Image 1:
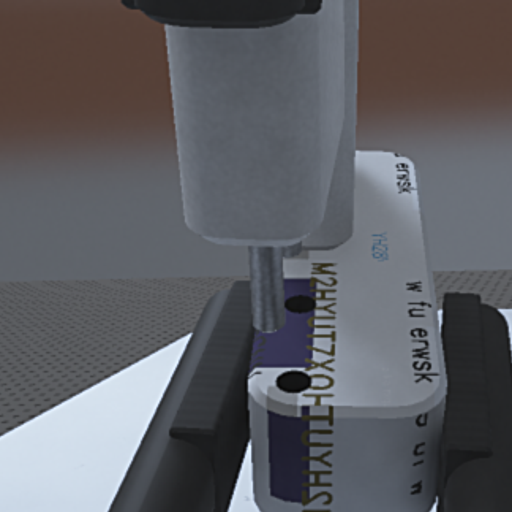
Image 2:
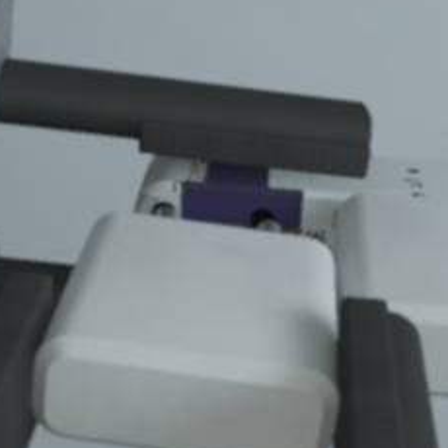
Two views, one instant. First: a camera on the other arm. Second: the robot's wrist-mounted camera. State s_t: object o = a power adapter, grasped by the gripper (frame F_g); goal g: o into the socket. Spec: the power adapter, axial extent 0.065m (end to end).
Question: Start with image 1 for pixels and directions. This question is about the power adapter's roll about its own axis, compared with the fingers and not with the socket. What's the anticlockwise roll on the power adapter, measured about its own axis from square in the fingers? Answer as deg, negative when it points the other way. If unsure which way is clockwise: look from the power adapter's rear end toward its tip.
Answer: -4

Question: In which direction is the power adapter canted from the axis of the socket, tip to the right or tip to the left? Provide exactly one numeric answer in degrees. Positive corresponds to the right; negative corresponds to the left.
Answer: 1

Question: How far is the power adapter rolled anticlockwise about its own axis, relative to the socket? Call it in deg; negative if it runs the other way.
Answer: -4

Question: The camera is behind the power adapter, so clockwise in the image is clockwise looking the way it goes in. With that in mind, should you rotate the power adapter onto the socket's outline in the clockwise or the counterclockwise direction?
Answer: Rotate it in the counterclockwise direction.

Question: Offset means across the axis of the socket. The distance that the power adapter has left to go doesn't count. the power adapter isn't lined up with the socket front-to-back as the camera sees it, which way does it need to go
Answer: forward, toward the camera

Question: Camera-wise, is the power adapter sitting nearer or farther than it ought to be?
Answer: farther

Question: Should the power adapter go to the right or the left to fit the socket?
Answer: It should go to the right.

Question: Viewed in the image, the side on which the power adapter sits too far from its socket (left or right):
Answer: Left
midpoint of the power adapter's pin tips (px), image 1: (279, 286)
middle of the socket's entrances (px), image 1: (297, 340)
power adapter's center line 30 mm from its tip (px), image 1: (270, 89)
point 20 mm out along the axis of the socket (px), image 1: (296, 221)
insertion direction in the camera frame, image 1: [-0.04, 0.86, 0.51]
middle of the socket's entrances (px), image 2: (213, 216)
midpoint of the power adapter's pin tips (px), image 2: (218, 222)
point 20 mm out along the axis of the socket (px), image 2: (204, 262)
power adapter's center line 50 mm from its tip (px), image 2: (193, 356)
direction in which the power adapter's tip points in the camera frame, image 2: [0.05, -0.41, 0.91]
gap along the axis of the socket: 8.4 mm
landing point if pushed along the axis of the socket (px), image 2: (221, 205)
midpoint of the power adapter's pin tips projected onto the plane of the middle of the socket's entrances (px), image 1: (280, 334)

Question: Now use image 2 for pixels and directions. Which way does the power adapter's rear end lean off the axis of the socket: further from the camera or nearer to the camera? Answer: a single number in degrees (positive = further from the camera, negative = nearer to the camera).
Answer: -1

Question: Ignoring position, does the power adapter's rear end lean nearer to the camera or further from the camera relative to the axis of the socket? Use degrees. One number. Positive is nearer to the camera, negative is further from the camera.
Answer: 1
